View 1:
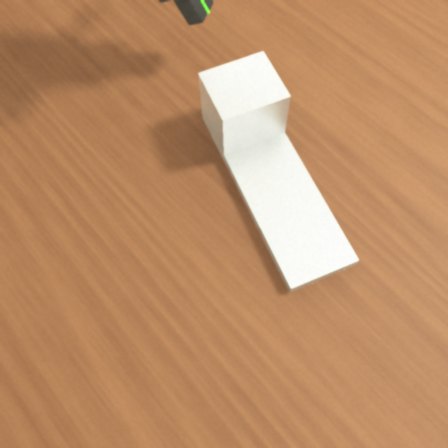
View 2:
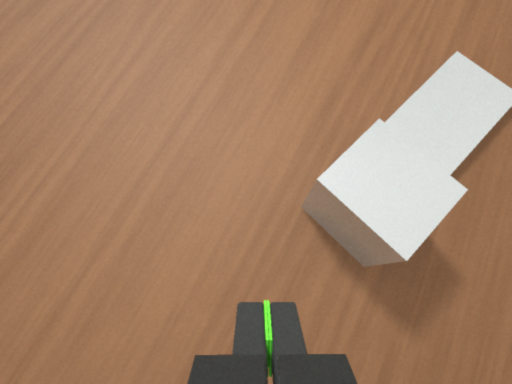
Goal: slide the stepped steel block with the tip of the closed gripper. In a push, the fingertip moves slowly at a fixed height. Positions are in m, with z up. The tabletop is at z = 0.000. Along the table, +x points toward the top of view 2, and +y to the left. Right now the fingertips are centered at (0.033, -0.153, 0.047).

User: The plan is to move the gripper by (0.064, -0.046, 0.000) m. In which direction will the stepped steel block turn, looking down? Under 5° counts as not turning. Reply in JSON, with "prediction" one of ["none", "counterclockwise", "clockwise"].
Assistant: {"prediction": "clockwise"}

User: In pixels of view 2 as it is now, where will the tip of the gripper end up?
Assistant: (362, 171)

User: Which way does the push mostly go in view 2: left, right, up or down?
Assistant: up

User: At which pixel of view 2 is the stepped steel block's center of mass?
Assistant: (393, 173)

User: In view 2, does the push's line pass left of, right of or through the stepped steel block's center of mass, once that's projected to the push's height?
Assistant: Left of it

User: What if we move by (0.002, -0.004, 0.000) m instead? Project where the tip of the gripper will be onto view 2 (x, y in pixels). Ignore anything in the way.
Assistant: (274, 310)

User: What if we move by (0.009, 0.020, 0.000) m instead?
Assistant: (220, 294)

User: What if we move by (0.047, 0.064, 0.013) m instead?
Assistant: (113, 197)
